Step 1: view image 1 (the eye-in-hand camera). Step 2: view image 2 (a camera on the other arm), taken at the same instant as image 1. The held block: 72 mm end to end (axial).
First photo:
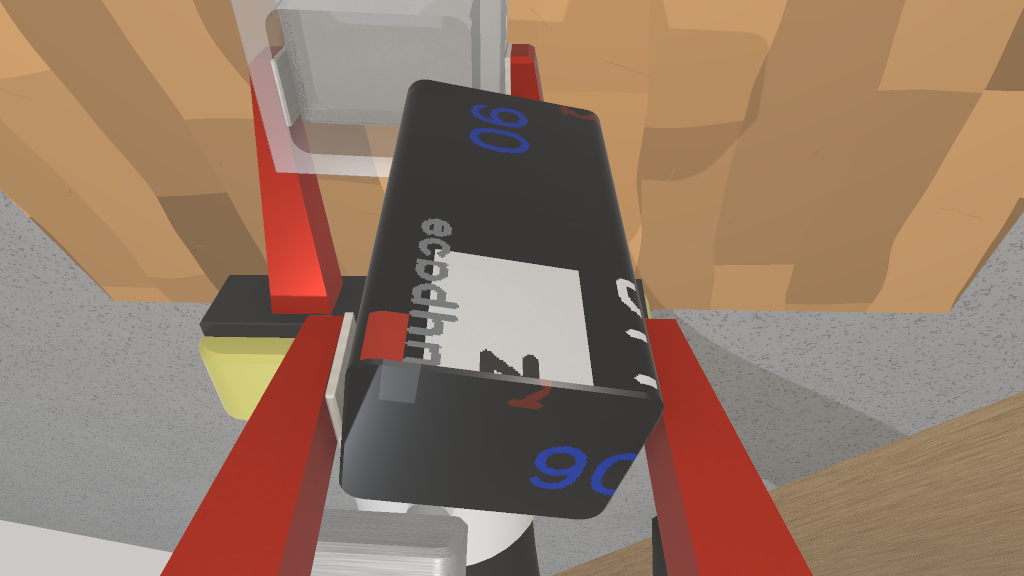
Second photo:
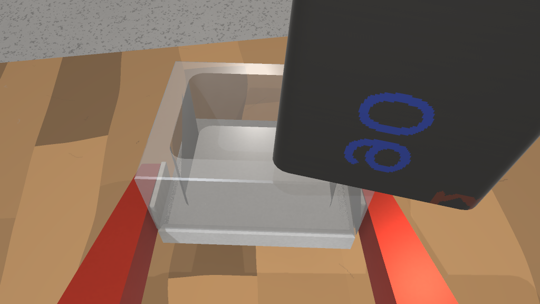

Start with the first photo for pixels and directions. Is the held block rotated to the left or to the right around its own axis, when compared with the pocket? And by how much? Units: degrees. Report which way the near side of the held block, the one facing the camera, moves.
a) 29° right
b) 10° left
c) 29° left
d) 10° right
d
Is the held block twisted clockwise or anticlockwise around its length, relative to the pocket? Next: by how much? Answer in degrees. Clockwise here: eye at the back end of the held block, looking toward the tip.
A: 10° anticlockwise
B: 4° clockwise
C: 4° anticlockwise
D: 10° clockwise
D
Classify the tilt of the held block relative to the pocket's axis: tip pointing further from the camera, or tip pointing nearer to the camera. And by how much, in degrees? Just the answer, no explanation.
2° further
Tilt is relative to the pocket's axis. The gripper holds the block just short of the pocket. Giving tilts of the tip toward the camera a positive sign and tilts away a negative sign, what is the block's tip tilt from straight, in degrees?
-2°
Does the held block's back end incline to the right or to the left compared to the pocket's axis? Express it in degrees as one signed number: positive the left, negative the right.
-3
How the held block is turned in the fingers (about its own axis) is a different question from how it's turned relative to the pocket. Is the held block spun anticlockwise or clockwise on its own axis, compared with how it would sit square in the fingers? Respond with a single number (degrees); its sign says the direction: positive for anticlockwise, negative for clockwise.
-10
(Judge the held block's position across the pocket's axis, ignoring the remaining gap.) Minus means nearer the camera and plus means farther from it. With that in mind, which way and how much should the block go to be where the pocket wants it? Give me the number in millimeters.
-5.1 mm
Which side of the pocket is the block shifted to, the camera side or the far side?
The far side, 5.1 mm.
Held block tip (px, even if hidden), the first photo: (494, 161)
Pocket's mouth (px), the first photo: (375, 90)
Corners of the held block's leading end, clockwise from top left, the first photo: (411, 77), (601, 113), (563, 230), (397, 203)
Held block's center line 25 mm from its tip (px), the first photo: (493, 233)
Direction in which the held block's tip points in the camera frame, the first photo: [-0.01, -0.69, 0.73]
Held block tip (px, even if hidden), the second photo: (372, 136)
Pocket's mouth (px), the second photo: (259, 112)
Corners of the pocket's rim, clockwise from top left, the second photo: (191, 72), (333, 76), (347, 163), (166, 158)
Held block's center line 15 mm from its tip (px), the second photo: (396, 77)
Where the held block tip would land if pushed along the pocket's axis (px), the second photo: (366, 152)
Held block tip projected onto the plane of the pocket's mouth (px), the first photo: (495, 148)
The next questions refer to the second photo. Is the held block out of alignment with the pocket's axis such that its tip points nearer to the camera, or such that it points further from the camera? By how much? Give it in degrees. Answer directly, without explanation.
2° nearer
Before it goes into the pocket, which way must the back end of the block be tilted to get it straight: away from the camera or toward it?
The back end must be tilted 2° toward the camera.
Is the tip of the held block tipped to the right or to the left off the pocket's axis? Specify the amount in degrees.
3° left
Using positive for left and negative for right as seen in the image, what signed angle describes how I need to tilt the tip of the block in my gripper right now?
-3°
